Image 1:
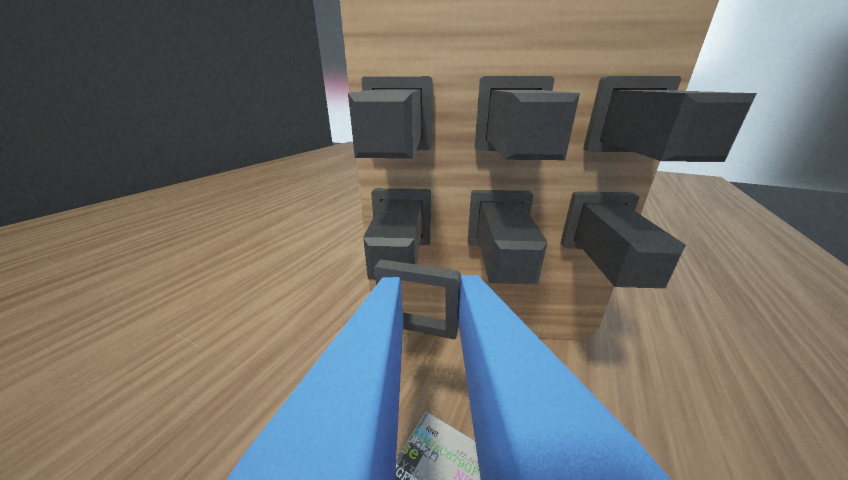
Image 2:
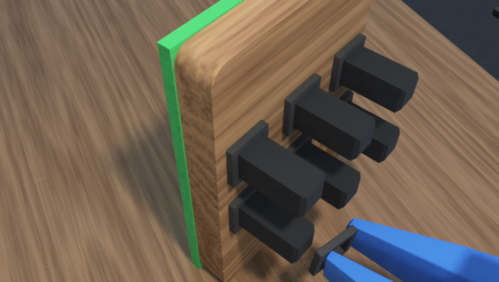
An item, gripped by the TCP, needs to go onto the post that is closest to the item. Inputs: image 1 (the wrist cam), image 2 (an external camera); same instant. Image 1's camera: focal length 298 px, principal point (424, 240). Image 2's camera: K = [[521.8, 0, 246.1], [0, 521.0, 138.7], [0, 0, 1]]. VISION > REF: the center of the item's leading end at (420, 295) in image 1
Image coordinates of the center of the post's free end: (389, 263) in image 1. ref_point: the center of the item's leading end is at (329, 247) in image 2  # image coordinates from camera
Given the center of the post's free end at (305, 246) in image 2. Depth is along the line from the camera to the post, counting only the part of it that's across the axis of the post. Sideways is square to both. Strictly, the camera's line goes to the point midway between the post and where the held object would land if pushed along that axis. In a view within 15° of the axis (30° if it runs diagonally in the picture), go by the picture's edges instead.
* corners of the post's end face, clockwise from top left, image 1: (368, 245), (407, 246), (408, 279), (371, 278)
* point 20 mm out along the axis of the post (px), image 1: (377, 302)
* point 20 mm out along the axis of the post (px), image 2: (339, 270)
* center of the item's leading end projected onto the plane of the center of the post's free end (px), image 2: (317, 238)
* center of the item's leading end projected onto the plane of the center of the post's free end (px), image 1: (421, 280)
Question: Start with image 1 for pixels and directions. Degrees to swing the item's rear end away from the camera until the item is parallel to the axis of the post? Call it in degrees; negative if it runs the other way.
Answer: -8
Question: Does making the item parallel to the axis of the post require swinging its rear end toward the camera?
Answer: yes
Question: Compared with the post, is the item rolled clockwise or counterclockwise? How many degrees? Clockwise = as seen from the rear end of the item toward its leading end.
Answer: 1° counterclockwise
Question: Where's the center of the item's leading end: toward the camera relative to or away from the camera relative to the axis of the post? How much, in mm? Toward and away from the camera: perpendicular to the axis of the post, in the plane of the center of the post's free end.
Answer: 5 mm away
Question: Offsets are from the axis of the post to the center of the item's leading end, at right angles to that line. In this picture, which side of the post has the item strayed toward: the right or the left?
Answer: It has strayed toward the right.
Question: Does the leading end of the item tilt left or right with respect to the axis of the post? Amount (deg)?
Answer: 11° right
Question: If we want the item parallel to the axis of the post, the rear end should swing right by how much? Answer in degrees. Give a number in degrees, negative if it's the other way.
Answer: 11
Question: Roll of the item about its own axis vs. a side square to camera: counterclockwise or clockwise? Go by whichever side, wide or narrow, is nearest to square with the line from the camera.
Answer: counterclockwise
